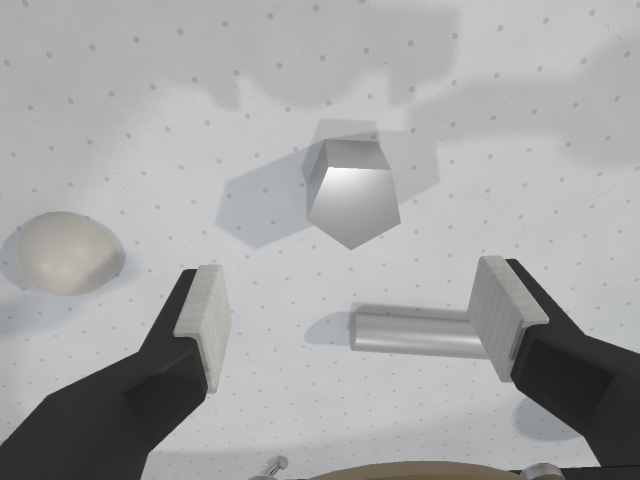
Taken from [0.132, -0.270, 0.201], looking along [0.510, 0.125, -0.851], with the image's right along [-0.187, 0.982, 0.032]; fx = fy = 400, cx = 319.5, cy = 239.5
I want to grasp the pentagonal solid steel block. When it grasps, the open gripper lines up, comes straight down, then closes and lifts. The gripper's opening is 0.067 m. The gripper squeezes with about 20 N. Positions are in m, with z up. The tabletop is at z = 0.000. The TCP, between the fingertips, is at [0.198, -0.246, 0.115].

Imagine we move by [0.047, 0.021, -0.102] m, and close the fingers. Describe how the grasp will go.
The fingers miss it, and close on air.
